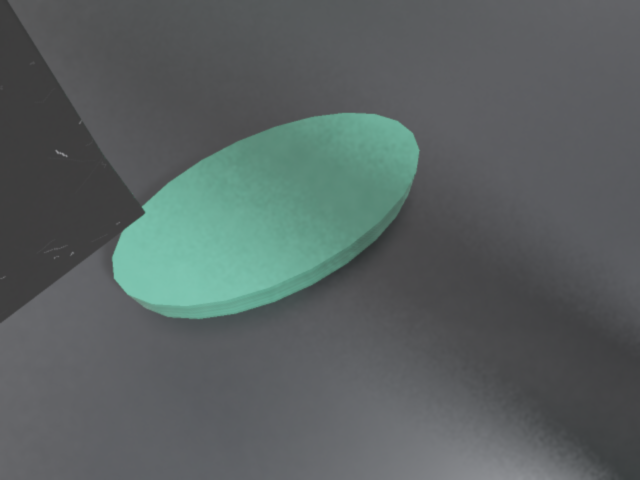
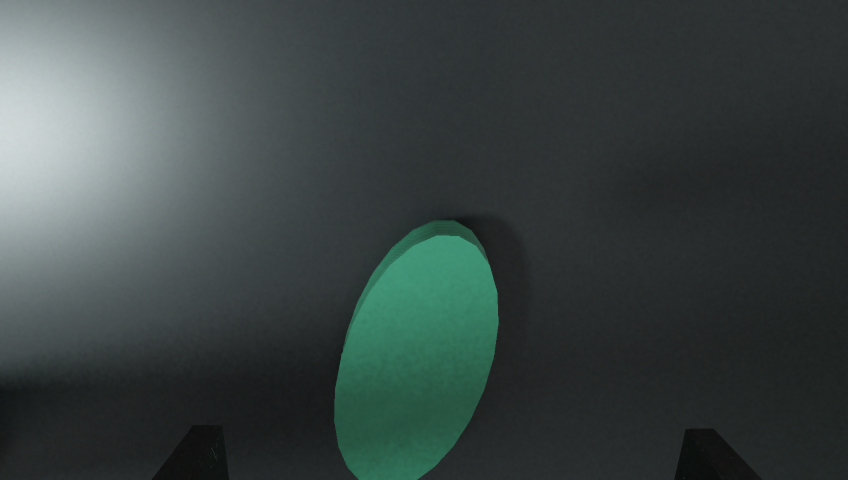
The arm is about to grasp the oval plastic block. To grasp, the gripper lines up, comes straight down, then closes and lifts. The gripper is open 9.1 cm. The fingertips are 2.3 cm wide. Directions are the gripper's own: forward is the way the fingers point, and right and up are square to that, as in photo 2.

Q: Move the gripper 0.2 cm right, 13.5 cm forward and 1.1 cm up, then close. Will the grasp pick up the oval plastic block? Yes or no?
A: No
